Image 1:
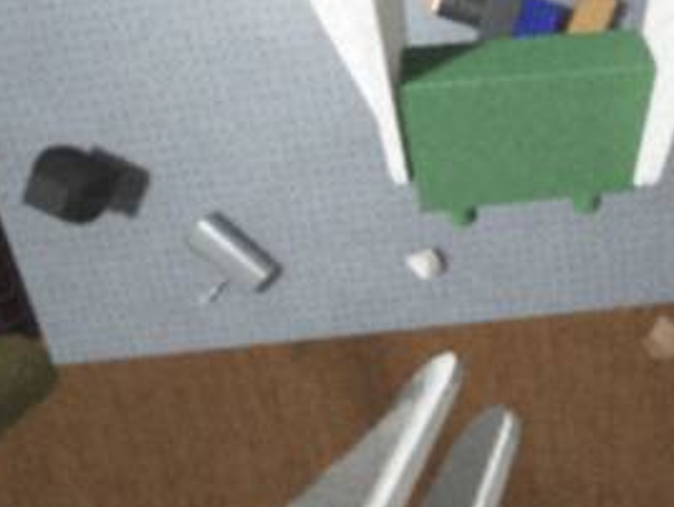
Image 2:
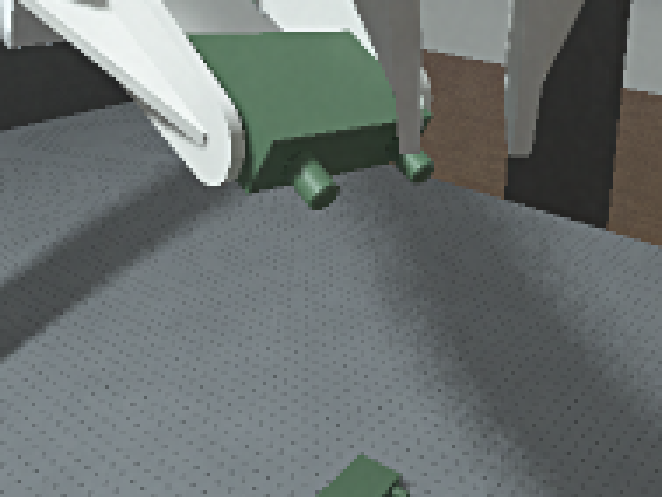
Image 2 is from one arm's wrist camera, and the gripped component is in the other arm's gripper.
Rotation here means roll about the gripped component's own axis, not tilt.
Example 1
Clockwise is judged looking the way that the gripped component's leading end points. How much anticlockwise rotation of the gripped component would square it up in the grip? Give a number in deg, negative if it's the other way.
-7
